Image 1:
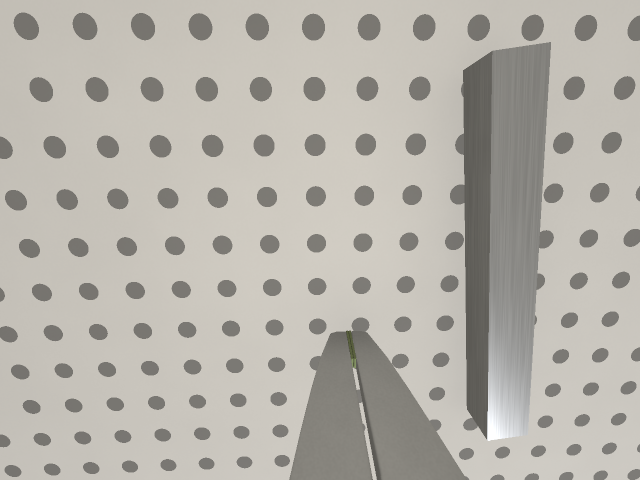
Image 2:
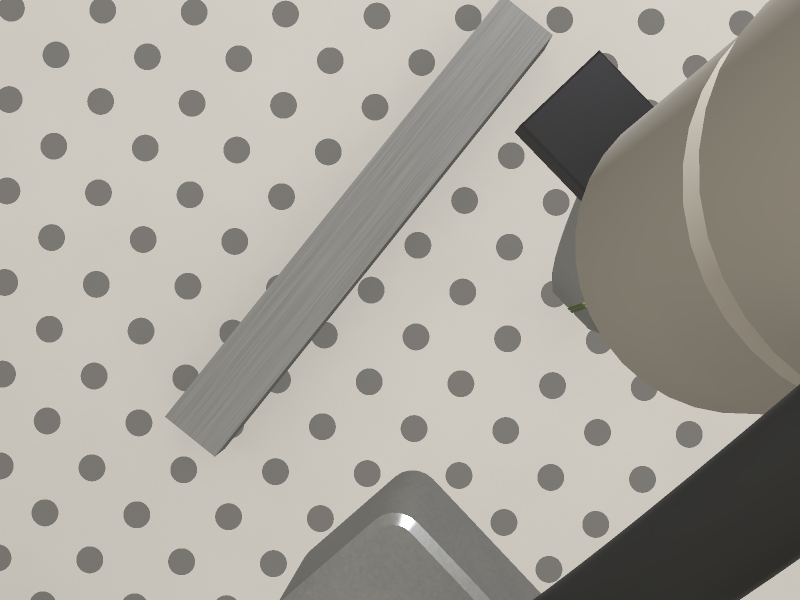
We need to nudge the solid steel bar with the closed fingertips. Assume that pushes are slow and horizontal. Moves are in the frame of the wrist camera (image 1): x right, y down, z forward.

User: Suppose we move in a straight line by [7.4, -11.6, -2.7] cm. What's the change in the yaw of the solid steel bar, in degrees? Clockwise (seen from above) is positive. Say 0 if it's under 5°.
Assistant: 21

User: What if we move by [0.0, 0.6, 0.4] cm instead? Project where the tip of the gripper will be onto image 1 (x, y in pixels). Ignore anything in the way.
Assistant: [347, 344]

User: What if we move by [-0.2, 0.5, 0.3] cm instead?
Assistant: [344, 343]

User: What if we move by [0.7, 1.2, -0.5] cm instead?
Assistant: [365, 367]

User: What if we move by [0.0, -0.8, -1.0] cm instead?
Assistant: [350, 324]
